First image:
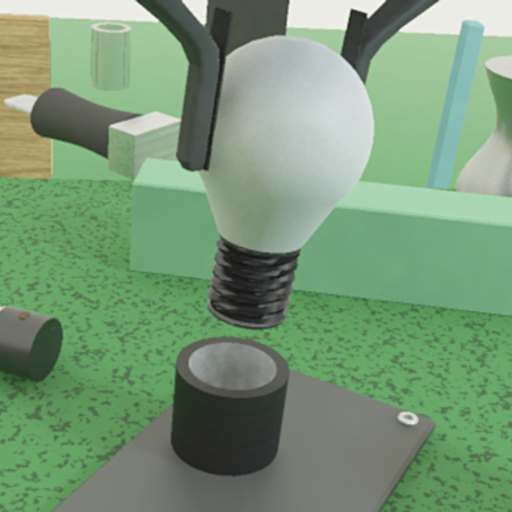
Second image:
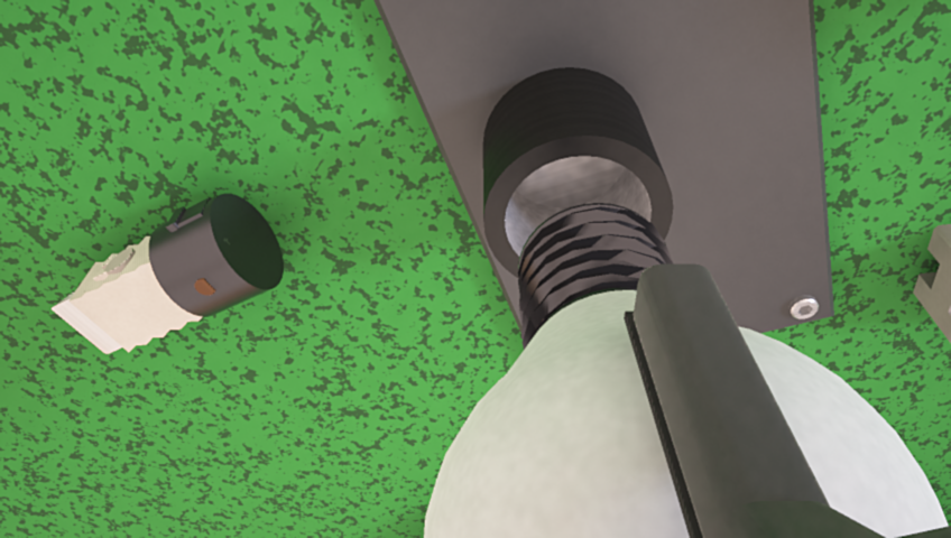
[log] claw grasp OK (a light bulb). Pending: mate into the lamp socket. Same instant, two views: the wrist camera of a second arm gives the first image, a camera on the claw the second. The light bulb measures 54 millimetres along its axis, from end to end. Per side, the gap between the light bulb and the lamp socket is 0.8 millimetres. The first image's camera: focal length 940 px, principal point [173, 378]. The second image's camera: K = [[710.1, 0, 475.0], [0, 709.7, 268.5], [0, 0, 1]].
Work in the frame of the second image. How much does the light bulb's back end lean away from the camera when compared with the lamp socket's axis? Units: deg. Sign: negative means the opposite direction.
-5

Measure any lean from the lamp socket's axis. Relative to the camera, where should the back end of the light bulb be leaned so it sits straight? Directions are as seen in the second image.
Away from the camera

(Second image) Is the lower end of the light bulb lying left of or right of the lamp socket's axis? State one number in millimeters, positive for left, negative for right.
-0.5

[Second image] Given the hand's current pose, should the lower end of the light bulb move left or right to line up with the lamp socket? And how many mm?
Left, 0.5 mm

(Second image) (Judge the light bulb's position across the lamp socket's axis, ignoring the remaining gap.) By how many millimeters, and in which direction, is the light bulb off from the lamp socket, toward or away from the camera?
2.2 mm toward the camera

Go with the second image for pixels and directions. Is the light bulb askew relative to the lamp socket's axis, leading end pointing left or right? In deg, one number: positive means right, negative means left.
-2
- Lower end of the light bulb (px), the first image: [245, 312]
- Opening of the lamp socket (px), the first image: [232, 365]
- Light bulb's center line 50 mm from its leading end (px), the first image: [294, 62]
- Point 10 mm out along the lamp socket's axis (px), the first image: [237, 324]
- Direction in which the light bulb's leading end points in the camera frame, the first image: [-0.13, 0.85, 0.50]
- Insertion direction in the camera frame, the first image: [-0.06, 0.83, 0.55]
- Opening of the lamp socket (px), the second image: [577, 220]
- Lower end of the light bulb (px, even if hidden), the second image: [590, 265]
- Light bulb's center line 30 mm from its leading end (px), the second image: [646, 478]
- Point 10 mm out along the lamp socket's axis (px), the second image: [587, 269]
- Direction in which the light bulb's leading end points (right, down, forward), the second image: [-0.01, -0.55, 0.84]
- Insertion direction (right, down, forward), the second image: [0.00, -0.62, 0.78]
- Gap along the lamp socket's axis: 12.2 mm
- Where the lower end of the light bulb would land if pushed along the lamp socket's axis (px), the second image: [578, 205]
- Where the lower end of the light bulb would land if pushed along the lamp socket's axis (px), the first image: [240, 362]

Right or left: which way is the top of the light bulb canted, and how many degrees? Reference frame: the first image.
Right, 4 degrees

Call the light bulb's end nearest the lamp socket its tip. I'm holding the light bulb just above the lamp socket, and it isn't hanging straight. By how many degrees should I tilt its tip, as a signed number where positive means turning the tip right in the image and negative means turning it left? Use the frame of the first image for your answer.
4°

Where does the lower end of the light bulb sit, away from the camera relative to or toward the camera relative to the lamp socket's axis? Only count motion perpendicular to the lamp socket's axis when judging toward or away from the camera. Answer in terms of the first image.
Away

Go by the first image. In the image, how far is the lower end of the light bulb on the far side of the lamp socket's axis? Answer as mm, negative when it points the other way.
+1.6
